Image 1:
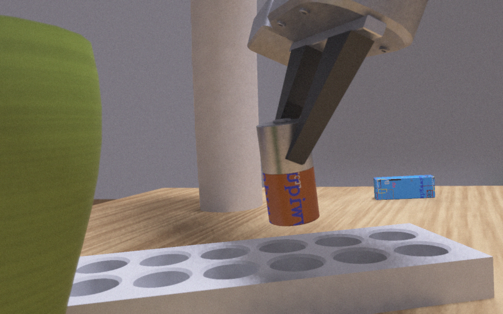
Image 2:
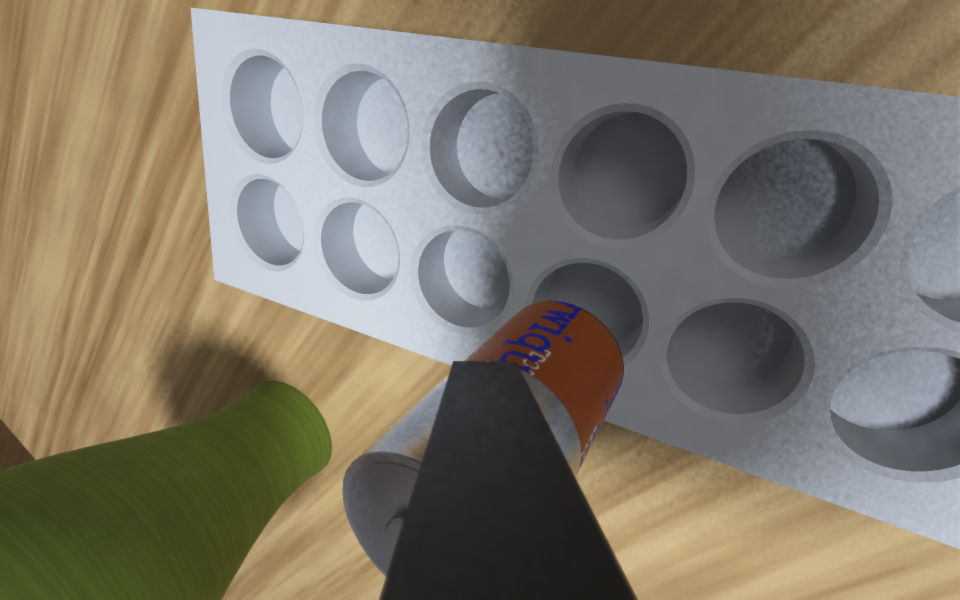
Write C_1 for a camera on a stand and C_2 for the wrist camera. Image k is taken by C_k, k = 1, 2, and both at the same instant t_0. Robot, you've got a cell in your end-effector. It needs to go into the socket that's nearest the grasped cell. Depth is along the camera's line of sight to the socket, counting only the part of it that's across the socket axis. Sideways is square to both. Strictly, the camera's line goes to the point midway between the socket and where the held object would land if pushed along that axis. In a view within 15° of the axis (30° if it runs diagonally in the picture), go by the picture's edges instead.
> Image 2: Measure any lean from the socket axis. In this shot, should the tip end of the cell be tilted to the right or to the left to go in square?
It should be tilted to the left.

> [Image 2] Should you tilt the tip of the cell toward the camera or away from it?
away

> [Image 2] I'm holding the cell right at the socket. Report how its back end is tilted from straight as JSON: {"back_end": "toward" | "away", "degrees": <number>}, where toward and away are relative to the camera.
{"back_end": "away", "degrees": 6}
